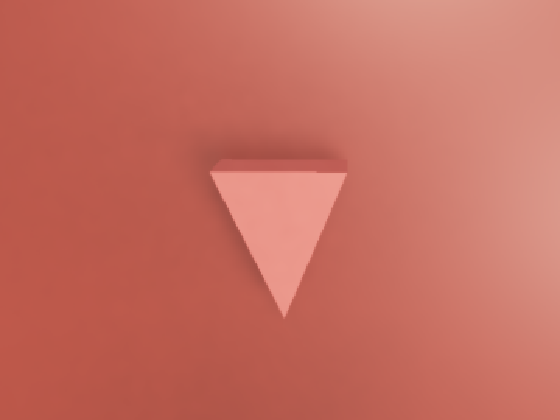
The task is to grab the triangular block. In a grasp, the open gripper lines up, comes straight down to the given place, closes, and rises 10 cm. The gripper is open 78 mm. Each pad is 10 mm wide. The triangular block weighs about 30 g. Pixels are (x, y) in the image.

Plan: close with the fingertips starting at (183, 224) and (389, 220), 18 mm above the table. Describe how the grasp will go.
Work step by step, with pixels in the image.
Way in: clear.
The fingers overlap it by 5 mm from their tips.
Width at the pads: 35 mm
Once gripped, the pads press on it about 25° from head-on.
Weight: about 30 g
Center of mass: (283, 215), 1 mm horizontally from the middle of where it's gripped
The pads can hold that.
Answer: It's held firmly, and lifts cleanly.
